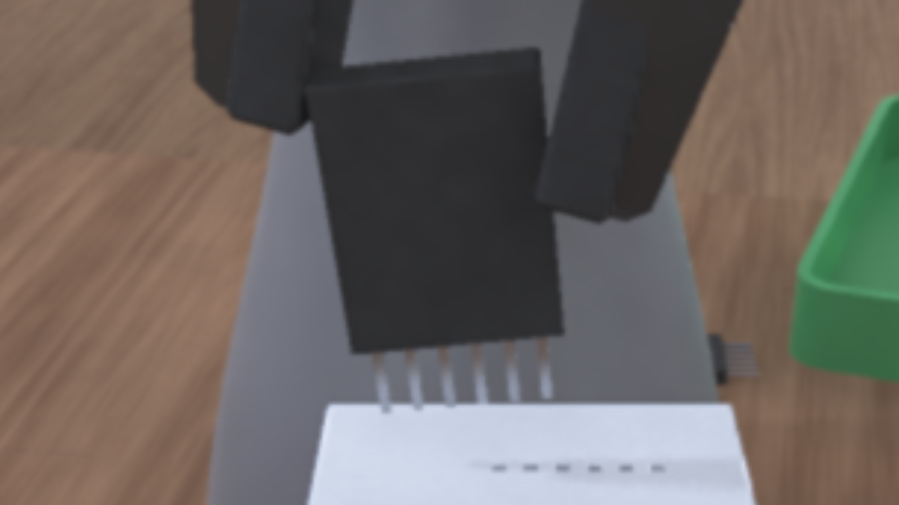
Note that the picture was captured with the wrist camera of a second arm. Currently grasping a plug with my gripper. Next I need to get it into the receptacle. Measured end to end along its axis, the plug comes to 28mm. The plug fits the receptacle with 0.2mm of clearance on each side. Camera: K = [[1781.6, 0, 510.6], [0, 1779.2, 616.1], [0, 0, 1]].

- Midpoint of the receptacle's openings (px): (578, 467)
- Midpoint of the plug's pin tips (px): (466, 403)
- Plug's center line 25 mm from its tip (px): (427, 101)
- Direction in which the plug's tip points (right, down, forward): [0.09, 0.77, 0.63]
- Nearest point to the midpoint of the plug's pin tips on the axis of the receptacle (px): (579, 406)
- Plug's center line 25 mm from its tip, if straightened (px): (462, 84)
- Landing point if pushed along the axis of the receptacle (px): (467, 463)

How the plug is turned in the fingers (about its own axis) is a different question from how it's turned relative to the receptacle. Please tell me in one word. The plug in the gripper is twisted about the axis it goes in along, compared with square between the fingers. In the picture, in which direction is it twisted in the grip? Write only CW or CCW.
CCW

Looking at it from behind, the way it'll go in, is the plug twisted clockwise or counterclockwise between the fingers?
counterclockwise

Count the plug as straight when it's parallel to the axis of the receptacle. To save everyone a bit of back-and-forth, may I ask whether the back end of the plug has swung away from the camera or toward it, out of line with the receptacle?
Toward

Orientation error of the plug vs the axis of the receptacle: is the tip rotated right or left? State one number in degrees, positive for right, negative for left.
5.3

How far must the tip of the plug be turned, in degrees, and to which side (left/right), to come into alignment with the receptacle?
5.3 degrees, left

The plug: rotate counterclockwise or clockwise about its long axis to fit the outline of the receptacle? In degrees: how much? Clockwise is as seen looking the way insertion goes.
Clockwise, 0.9°

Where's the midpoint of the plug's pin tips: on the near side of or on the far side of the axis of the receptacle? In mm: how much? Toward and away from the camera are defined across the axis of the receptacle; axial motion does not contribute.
Far side, 0.5 mm
